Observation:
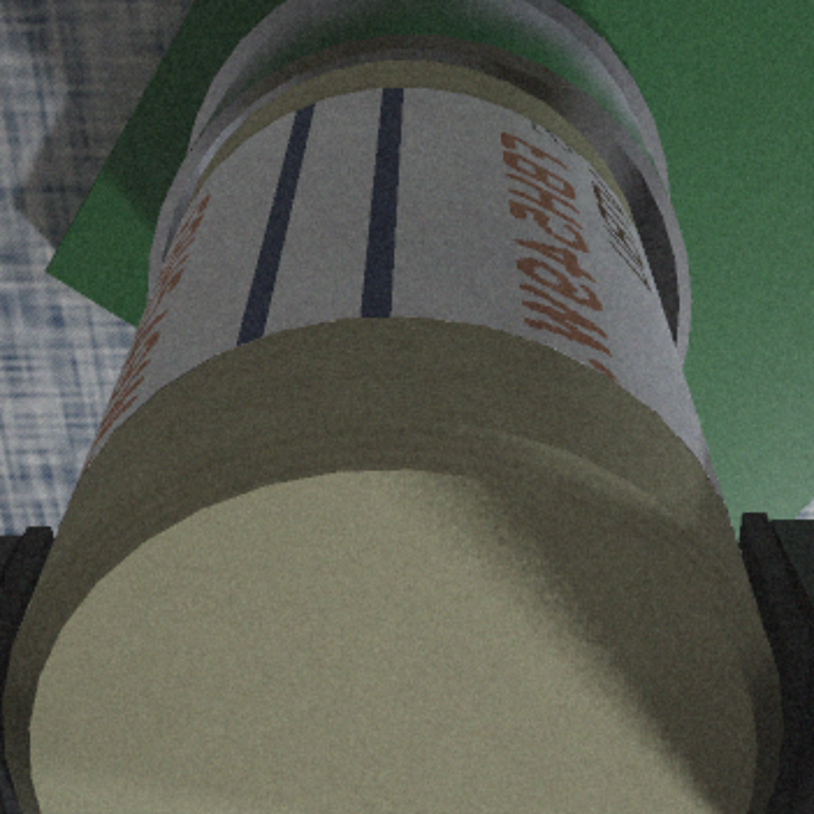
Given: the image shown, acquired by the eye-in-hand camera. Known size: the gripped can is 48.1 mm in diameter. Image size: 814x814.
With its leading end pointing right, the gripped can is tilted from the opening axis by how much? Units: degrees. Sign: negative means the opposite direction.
-1
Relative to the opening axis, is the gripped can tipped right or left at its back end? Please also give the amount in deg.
1° right
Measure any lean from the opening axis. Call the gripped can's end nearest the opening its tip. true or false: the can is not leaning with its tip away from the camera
true
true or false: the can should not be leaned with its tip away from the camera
false
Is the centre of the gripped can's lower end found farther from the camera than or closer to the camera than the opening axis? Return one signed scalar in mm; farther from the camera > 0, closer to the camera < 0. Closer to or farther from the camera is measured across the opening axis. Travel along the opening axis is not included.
-6.3
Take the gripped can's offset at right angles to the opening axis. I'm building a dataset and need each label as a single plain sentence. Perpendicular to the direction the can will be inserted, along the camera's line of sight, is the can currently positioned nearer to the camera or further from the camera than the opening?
It is positioned nearer to the camera.
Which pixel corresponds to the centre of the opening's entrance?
(421,323)
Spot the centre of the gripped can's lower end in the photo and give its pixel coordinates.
(412,298)
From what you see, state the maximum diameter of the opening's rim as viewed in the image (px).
520
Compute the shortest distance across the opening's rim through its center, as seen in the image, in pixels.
497
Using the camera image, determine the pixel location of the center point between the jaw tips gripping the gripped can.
(404,614)
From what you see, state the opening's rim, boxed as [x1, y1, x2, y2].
[161, 49, 678, 550]
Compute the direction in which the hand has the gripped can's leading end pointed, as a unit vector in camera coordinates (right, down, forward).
[-0.04, -0.59, 0.80]
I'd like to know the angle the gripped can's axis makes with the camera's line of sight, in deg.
22
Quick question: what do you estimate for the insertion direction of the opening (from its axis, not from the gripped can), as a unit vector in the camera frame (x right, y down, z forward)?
[-0.02, -0.55, 0.84]
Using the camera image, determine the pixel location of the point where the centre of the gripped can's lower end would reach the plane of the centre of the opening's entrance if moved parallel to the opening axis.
(414,267)
